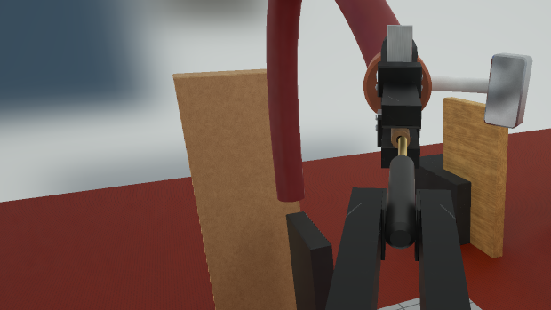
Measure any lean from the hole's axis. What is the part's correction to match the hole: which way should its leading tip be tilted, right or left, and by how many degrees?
Left, 2 degrees

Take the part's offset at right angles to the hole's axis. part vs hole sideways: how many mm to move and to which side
1.0 mm, left

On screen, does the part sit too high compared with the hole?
Yes

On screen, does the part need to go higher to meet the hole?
No

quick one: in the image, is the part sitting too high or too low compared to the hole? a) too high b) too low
a

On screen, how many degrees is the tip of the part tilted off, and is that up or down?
6°, up

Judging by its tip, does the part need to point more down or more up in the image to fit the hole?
down
